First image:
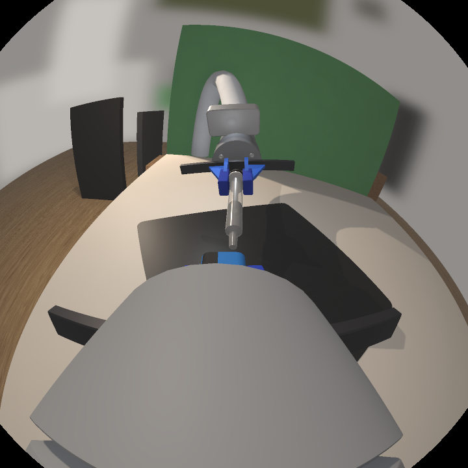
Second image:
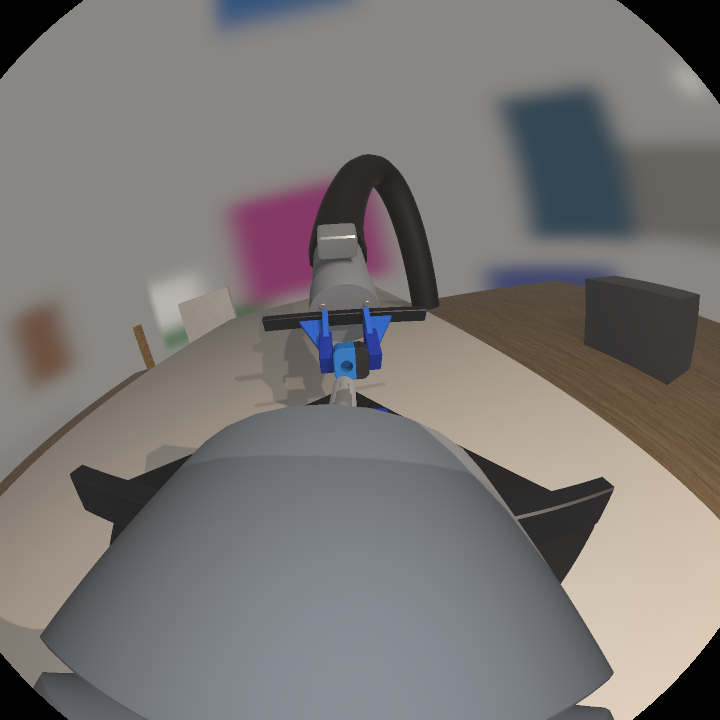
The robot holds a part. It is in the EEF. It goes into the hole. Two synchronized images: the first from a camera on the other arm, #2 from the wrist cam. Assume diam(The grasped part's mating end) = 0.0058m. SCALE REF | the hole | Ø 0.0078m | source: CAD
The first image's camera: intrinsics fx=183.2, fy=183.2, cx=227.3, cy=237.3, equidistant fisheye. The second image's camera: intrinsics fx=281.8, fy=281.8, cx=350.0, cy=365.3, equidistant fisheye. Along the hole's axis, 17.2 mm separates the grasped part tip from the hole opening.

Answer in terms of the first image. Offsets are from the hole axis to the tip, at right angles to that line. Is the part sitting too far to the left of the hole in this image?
No
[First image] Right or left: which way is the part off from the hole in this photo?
It's off to the right.
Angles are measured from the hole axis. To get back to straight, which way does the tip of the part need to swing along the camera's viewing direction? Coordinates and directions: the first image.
Toward the camera
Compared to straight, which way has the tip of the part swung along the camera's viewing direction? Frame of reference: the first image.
Away from the camera
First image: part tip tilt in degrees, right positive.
-4
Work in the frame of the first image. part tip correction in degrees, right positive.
4
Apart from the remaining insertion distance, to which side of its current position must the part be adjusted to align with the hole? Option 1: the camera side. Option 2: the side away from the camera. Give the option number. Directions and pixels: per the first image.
1
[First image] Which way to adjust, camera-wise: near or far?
Near.
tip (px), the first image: (232,247)
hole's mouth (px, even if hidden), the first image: (229,266)
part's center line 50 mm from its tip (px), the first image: (235,200)
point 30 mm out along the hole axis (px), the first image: (229,232)
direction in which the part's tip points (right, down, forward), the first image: [-0.06, 0.73, -0.69]
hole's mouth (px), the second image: (346,366)
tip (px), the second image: (344,379)
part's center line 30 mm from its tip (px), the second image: (343,397)
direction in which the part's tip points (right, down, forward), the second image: [0.00, -0.22, 0.98]
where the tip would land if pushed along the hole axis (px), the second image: (343,369)
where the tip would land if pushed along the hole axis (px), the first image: (233,268)
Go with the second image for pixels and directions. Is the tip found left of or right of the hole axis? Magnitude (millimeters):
left, 2 mm
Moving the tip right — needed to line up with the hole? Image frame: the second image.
yes
